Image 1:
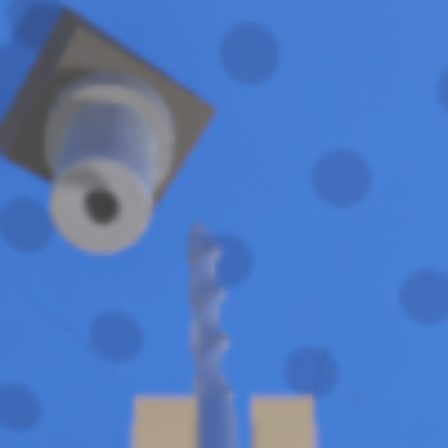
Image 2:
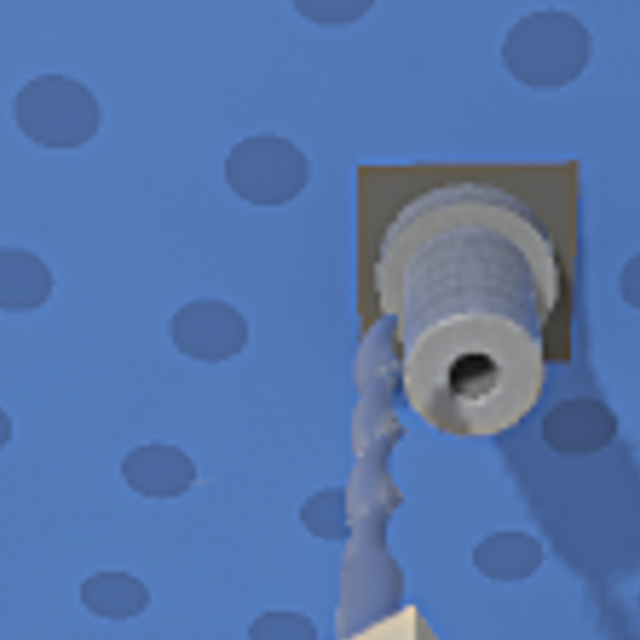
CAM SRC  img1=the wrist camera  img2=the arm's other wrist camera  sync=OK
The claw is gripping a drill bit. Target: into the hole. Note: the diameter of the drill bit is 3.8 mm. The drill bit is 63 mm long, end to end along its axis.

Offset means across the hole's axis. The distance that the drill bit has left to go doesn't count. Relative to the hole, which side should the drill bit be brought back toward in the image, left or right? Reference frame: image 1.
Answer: Left
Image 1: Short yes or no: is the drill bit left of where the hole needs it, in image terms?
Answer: No
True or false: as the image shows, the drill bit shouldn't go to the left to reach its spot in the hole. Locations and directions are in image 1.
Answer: False
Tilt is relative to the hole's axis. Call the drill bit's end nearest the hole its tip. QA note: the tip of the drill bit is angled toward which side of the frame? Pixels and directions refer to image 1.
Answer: Left
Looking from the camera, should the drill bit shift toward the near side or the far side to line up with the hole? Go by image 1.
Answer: Far side
